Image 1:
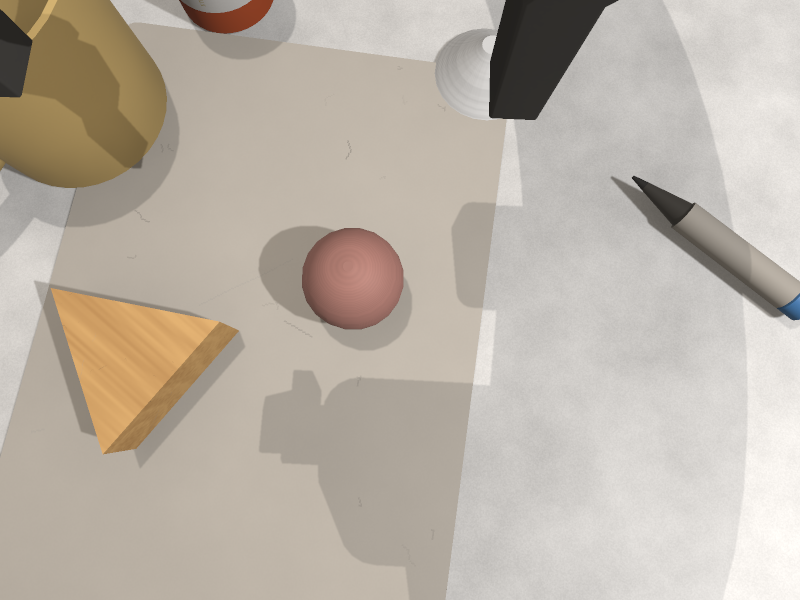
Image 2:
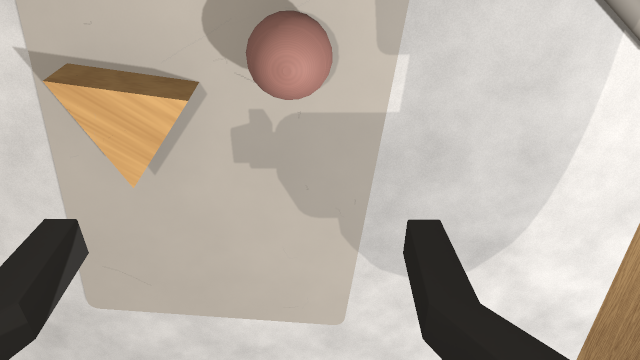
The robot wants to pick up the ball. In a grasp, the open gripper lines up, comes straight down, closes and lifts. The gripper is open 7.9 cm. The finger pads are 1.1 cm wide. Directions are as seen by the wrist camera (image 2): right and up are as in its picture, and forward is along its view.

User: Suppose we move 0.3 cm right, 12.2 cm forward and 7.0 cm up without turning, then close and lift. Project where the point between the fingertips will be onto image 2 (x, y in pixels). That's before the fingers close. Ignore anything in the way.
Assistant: (288, 69)

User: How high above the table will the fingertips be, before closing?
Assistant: 2.5 cm

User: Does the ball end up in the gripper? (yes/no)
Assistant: yes

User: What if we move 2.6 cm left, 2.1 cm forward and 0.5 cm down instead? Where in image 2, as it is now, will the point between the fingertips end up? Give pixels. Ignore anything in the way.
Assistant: (165, 246)

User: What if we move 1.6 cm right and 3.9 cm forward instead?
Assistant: (311, 222)

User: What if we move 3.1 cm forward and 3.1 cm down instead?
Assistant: (260, 324)

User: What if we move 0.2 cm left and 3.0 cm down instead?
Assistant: (234, 357)
